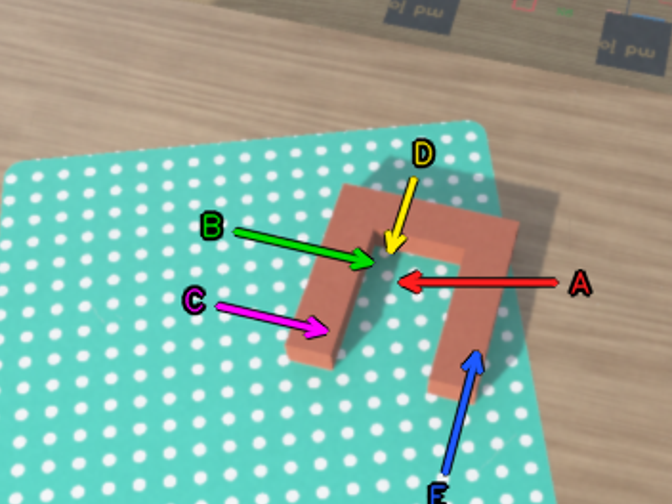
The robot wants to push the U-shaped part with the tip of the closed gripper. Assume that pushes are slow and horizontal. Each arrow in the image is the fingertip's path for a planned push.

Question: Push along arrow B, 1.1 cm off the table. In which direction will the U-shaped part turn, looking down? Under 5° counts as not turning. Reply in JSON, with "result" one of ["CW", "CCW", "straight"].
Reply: {"result": "straight"}
